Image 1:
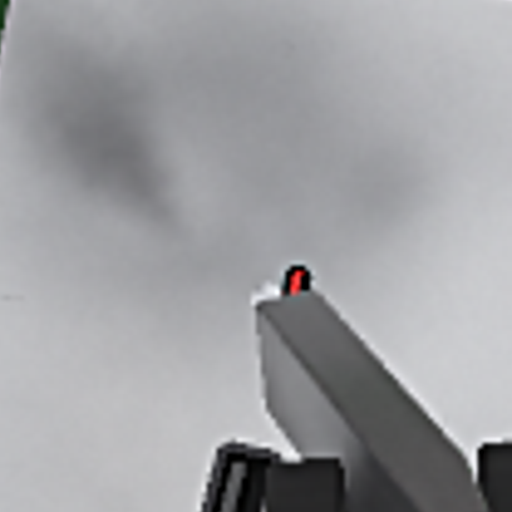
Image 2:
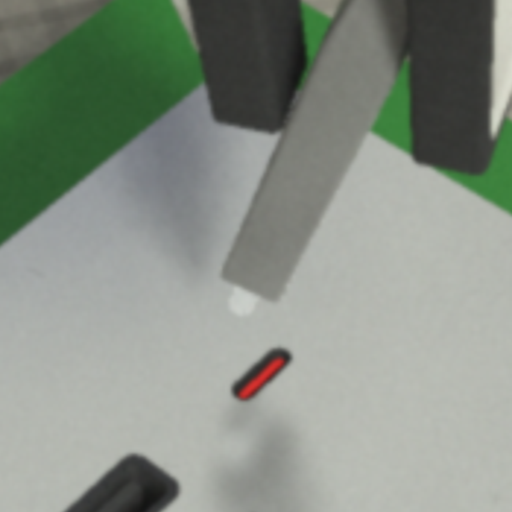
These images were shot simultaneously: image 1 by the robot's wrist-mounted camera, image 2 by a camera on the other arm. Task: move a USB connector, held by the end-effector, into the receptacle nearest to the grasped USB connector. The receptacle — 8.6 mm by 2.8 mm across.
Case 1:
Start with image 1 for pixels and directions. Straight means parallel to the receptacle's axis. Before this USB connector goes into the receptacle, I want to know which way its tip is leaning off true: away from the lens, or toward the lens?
Toward the lens

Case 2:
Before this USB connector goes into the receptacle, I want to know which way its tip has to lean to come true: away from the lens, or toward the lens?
Away from the lens

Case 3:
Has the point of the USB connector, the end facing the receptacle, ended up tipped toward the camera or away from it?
Toward the camera

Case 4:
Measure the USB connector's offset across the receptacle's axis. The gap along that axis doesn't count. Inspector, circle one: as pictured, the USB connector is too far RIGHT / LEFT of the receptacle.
Left

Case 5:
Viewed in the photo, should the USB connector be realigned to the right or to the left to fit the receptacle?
Right

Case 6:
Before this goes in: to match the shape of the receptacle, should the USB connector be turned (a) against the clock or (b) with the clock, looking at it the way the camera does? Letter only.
b

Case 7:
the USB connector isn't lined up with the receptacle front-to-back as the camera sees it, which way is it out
forward, toward the camera

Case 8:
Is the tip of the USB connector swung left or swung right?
It's swung left.

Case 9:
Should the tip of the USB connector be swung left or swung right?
It should be swung right.
